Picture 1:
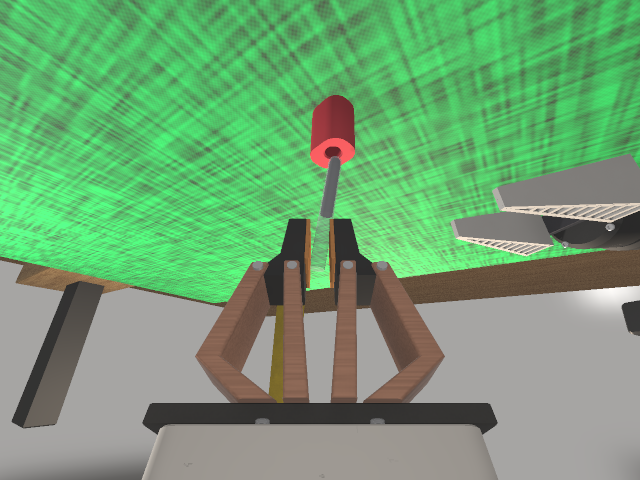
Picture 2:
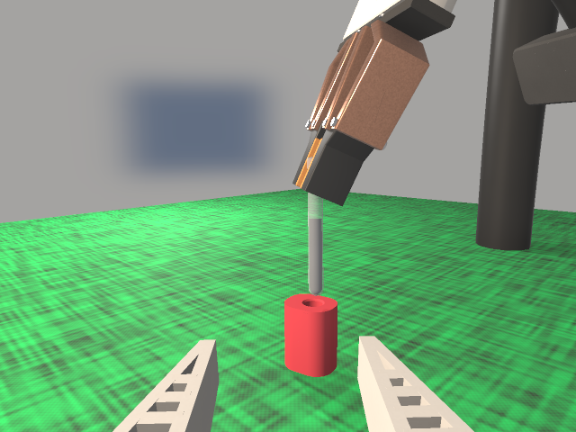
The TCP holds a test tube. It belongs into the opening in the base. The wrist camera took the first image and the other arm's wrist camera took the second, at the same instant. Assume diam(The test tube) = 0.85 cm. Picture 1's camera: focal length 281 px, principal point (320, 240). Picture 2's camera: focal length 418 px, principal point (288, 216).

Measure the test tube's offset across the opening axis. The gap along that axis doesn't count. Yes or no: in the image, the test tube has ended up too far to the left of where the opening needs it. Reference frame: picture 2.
No

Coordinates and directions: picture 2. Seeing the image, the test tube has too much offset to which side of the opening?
The right

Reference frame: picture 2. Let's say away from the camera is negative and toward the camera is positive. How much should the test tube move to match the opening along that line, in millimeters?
-1.6 mm

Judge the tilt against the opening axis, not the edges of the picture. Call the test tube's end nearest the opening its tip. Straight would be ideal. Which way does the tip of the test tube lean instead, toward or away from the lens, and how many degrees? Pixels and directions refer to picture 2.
Toward the lens, 7.3°

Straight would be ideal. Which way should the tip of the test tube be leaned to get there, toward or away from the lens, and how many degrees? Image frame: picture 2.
Away from the lens, 7.3°

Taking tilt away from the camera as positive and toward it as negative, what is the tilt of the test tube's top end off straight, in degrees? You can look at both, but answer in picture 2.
+7.3°
